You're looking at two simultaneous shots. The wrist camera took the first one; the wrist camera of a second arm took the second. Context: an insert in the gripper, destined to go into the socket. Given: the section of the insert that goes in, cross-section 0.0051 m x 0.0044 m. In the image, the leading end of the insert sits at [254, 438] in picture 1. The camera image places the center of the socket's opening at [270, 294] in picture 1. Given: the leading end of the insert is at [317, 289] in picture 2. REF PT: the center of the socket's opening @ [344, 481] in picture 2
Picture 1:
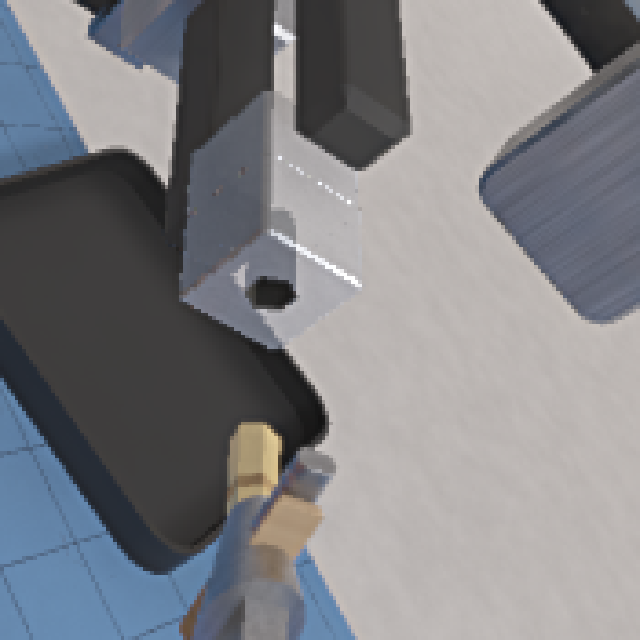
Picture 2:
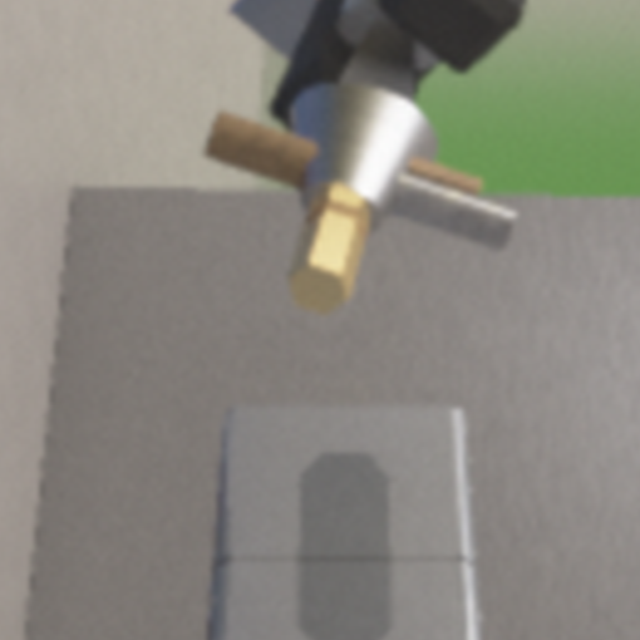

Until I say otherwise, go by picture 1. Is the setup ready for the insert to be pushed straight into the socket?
Not yet. Tilt the insert's rear end 12 degrees away from the camera, pivoting on its tip. Roll it 16 degrees clockwise, as seen from its rear end. Move the insert 1.4 mm right and 1.5 mm towards the camera. Then push it straight in.
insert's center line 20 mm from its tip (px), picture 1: [249, 590]
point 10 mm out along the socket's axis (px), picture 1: [269, 364]
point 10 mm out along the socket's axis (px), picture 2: [344, 372]
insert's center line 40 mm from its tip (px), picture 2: [388, 50]
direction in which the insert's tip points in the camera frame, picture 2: [-0.16, 0.38, -0.91]
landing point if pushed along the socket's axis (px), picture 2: [314, 482]
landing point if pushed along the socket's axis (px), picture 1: [258, 302]

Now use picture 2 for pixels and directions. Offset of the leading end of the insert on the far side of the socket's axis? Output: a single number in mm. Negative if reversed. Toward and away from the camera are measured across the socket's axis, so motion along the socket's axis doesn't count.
+0.1
